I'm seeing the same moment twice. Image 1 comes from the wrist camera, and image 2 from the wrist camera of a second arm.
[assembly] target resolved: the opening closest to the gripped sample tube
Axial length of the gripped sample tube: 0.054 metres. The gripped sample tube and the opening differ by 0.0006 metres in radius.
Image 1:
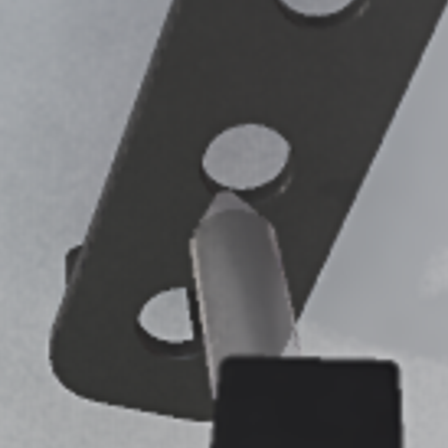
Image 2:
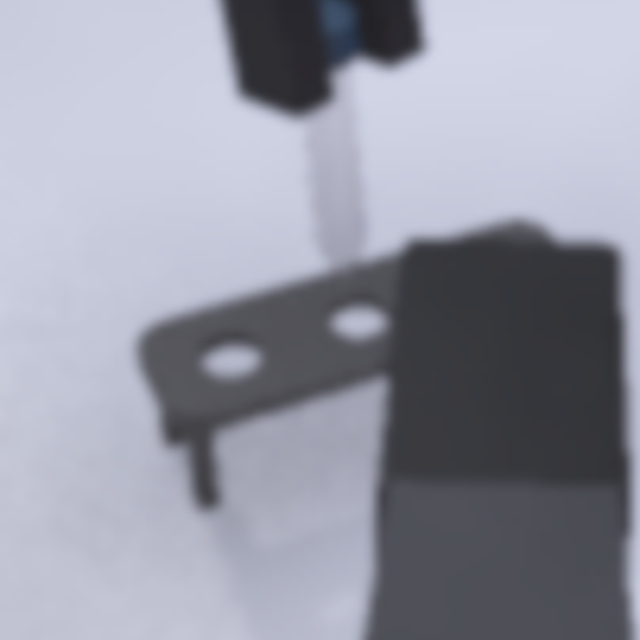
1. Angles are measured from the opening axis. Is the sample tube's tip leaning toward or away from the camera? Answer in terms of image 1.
It's leaning toward the camera.

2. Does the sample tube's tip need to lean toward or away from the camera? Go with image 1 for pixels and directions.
It needs to lean away from the camera.

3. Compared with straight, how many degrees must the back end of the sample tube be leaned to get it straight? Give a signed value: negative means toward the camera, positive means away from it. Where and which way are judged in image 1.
-3°

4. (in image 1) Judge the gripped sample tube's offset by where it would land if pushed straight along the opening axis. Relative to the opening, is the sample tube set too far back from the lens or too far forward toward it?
Too far forward toward the lens, 0.8 mm.

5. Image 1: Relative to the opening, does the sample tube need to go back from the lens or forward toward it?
Back from the lens, 0.8 mm.

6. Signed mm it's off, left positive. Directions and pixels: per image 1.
3.3 mm
